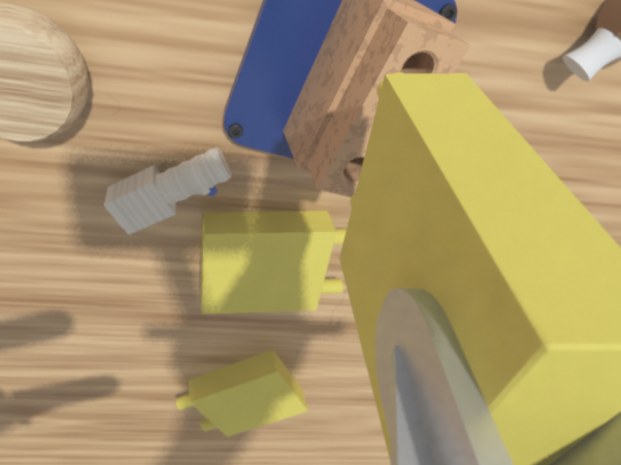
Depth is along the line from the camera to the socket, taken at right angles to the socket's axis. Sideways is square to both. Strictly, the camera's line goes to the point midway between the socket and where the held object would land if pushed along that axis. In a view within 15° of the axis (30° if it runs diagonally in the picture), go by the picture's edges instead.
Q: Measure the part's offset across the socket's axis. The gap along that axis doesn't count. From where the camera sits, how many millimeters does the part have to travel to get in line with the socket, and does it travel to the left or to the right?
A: 5.1 mm, to the right
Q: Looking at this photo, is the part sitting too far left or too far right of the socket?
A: It's sitting too far left.
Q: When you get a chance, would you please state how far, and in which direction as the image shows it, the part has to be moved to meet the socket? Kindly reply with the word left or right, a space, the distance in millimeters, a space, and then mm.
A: right 5.1 mm
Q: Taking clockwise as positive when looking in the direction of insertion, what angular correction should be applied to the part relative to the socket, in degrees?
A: 19°
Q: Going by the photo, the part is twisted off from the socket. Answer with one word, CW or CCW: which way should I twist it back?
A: CW
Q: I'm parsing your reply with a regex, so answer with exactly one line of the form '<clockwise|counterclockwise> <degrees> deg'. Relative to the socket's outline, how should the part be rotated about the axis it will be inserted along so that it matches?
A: clockwise 19 deg
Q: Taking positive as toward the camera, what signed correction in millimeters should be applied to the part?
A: -8.4 mm
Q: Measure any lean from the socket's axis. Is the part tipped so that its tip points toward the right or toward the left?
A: Its tip points toward the right.
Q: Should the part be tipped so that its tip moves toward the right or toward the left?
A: Its tip should move toward the left.
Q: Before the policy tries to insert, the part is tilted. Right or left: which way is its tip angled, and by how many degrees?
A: Right, 7 degrees
